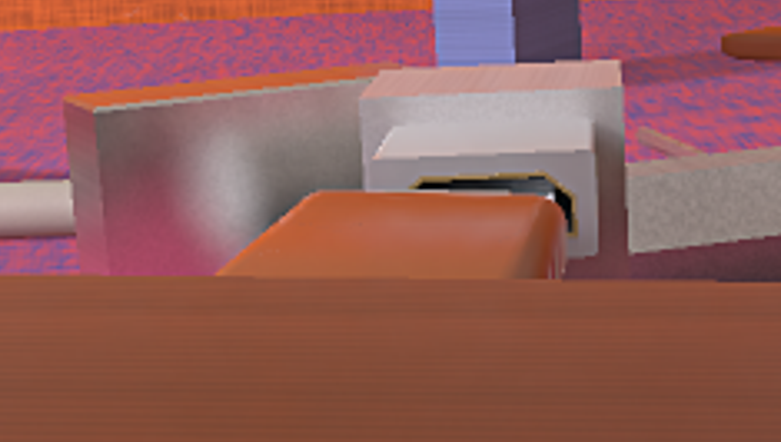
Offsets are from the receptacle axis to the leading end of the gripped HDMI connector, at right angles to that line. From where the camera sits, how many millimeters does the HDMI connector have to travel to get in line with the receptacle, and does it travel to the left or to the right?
2.4 mm, to the right
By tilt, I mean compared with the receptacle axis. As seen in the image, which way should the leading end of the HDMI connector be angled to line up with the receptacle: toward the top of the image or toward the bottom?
top
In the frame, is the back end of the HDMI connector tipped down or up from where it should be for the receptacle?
up
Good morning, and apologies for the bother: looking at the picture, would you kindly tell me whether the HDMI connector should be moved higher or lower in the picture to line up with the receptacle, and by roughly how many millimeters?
Lower, by 1.1 mm
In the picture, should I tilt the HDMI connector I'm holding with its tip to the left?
Yes
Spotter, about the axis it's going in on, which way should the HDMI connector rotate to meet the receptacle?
Counterclockwise
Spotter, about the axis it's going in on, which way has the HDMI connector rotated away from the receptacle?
Clockwise
